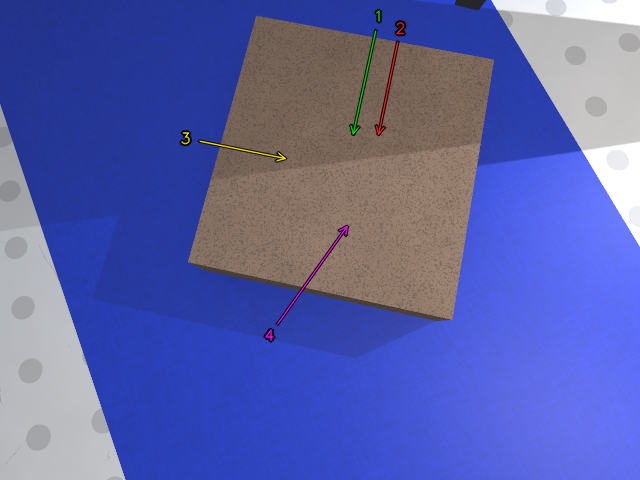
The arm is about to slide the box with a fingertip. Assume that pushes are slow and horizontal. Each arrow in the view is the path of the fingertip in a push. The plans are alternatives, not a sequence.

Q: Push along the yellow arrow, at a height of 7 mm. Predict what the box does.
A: It slides along with almost no turn.

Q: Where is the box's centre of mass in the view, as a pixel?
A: (345, 167)

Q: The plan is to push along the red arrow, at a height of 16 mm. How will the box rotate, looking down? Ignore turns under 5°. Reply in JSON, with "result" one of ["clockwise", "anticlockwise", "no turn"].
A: {"result": "clockwise"}
